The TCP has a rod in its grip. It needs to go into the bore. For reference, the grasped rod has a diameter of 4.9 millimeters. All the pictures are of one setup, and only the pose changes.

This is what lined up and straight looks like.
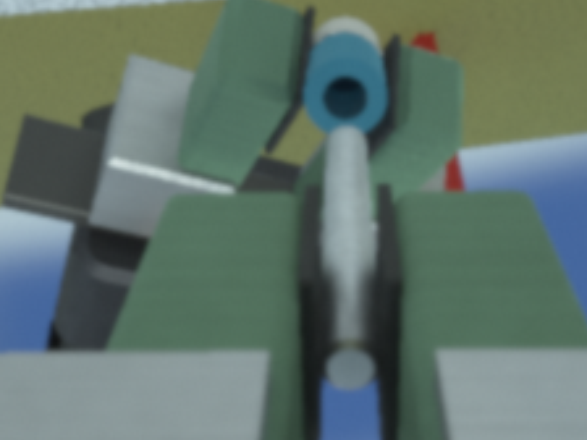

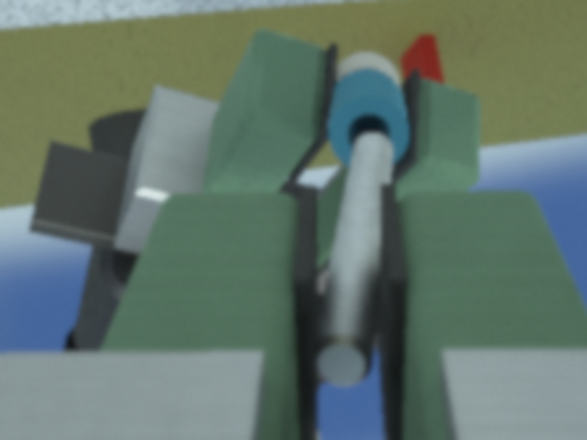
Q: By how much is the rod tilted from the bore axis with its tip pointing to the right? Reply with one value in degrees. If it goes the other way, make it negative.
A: 4.8

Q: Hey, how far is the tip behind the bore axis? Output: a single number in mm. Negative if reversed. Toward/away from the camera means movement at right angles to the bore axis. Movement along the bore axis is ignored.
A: -5.4

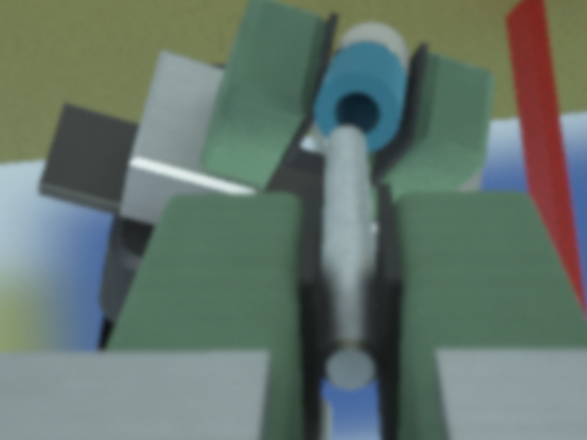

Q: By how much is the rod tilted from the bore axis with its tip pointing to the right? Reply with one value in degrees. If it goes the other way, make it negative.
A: -6.0

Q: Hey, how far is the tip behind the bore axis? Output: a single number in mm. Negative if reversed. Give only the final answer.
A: -1.2

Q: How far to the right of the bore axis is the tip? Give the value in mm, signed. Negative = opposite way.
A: -0.4

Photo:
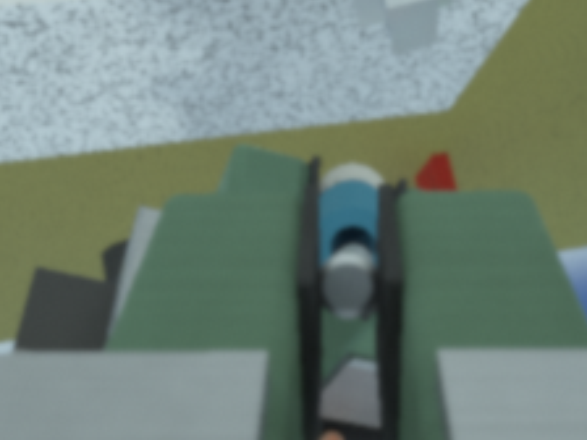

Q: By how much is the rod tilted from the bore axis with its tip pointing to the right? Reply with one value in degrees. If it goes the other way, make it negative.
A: 0.6

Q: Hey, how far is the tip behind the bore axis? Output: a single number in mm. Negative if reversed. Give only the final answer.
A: -1.3

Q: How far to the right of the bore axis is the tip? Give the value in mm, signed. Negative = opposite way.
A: 0.1

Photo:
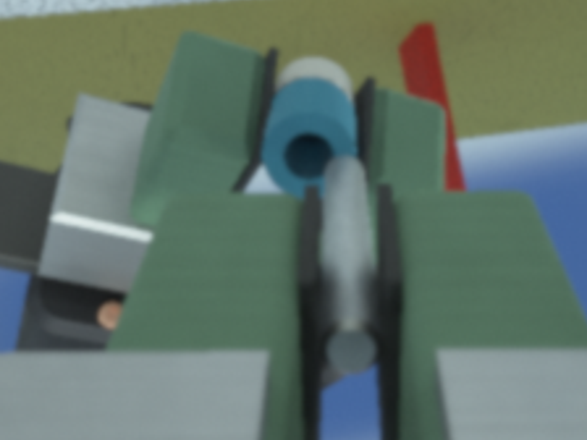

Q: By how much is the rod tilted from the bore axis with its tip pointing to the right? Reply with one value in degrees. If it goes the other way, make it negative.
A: 0.0

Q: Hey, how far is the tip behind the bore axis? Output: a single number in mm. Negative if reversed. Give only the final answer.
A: 2.0

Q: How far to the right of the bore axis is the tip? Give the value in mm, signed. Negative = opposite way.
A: 4.5

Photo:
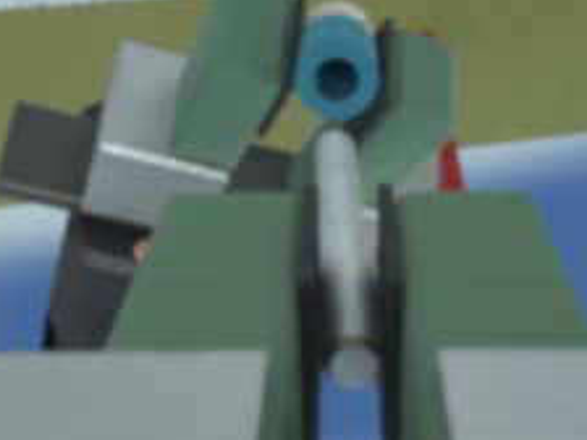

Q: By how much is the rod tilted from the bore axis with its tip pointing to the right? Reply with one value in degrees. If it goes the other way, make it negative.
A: -2.1

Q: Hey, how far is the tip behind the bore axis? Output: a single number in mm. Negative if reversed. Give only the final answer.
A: 3.1

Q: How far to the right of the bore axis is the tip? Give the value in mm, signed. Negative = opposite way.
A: -0.2

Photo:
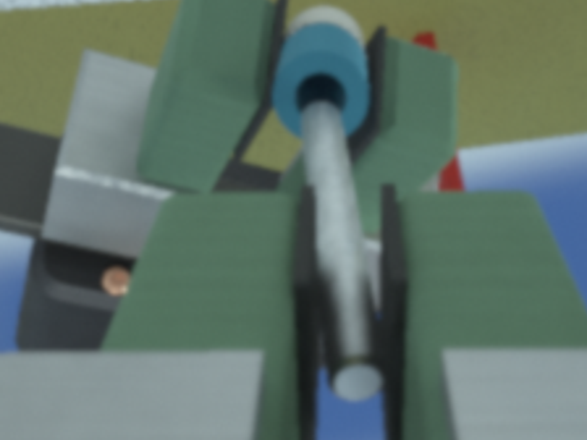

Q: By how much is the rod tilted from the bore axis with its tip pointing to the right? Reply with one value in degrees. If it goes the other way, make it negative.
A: -4.9

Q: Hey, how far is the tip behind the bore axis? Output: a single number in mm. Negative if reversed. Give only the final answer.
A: 2.1

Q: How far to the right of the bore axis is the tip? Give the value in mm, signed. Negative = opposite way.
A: 0.1

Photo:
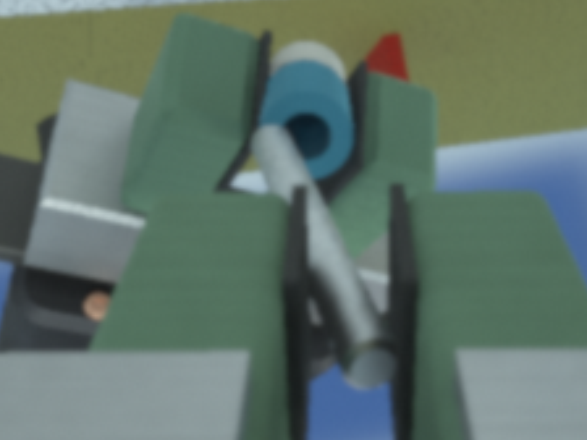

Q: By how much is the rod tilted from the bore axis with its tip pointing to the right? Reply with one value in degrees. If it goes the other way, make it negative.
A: -11.6

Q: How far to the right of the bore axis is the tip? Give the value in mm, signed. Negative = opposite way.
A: -4.4
